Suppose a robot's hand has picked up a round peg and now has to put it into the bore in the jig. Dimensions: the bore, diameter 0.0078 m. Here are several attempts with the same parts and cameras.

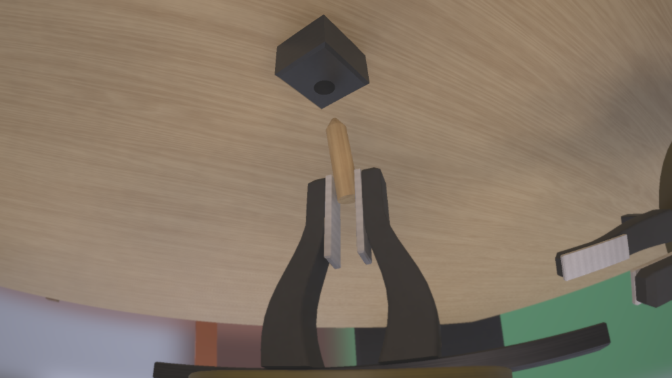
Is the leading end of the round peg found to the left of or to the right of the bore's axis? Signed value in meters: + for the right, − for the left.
0.003
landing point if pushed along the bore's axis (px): (333,102)

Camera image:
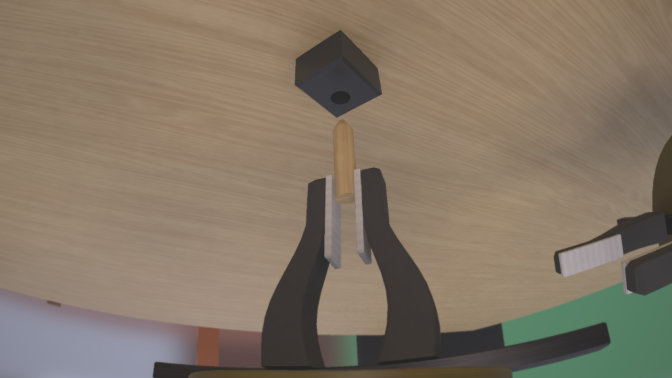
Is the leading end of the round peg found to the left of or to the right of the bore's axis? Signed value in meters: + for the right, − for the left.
0.000
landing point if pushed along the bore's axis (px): (340,97)

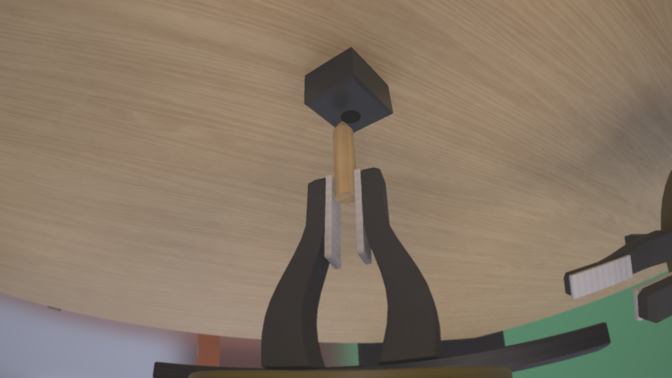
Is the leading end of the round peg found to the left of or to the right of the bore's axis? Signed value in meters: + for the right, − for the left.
-0.003
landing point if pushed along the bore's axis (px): (341,115)

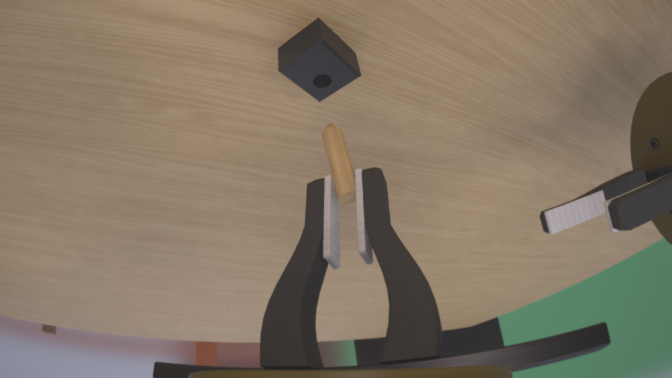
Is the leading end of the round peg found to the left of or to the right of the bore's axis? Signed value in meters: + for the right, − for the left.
0.000
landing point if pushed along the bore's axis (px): (323,83)

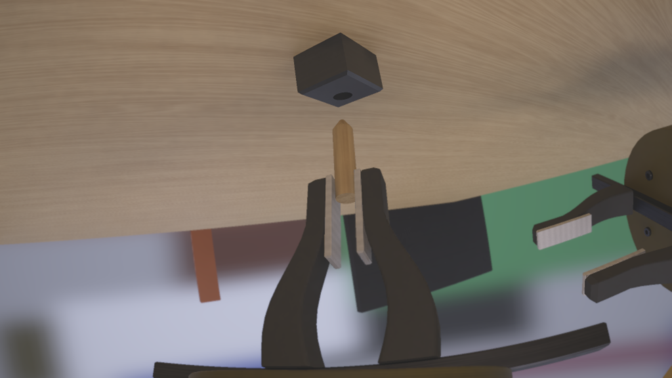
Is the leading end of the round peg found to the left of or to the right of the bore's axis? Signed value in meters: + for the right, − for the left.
-0.002
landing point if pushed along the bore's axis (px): (337,91)

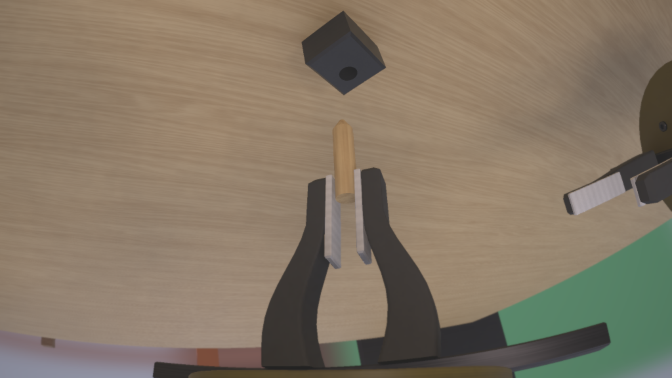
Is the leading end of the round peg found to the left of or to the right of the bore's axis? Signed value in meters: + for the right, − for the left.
-0.007
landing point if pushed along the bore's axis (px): (331,77)

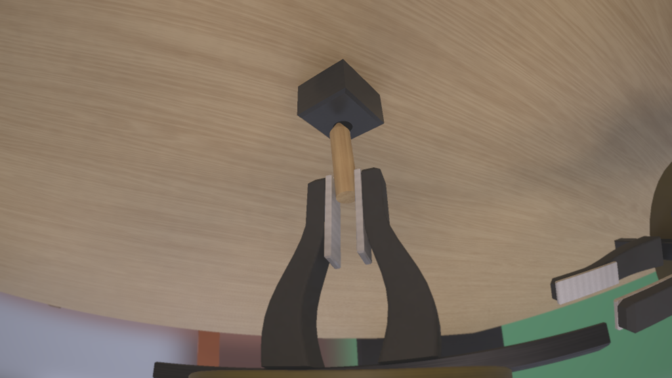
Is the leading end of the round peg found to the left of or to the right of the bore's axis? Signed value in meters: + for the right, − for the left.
-0.001
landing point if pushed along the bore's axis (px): (338,118)

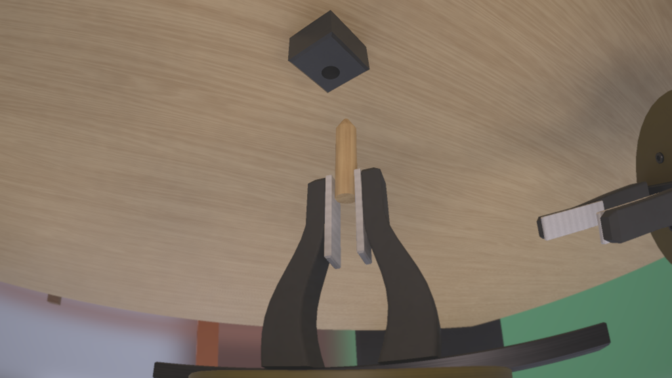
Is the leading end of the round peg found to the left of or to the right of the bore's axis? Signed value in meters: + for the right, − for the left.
0.005
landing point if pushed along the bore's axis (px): (342,70)
